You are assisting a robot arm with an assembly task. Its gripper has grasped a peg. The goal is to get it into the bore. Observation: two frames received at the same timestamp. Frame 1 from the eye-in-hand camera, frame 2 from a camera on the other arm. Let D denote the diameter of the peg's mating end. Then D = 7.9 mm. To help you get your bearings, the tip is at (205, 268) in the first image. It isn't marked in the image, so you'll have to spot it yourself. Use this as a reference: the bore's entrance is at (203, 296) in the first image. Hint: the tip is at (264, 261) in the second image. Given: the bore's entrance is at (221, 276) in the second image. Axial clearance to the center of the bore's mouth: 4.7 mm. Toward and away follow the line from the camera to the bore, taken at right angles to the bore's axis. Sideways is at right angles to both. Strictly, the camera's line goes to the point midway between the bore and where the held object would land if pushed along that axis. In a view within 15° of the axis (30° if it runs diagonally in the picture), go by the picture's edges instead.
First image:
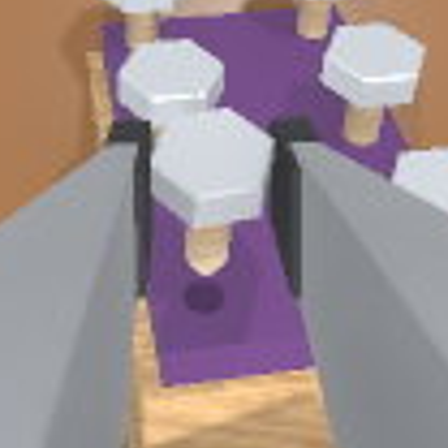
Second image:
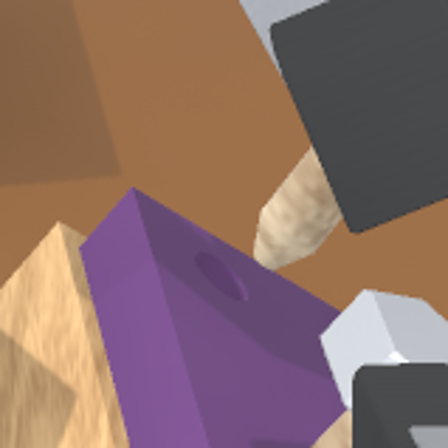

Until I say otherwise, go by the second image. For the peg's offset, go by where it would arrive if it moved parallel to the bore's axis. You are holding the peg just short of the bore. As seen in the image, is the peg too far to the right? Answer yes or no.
Yes
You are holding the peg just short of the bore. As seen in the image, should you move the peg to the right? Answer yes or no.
No
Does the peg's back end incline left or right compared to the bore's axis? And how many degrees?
4° left
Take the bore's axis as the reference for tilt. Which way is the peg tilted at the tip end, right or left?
Right
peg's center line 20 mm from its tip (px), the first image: (210, 198)
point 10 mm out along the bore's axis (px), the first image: (206, 260)
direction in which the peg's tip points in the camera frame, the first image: [-0.01, 0.72, 0.69]
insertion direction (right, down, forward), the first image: [-0.02, 0.77, 0.64]
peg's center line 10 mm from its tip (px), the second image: (314, 197)
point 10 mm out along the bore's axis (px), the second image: (275, 216)
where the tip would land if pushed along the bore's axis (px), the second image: (238, 289)
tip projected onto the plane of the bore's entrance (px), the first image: (204, 285)
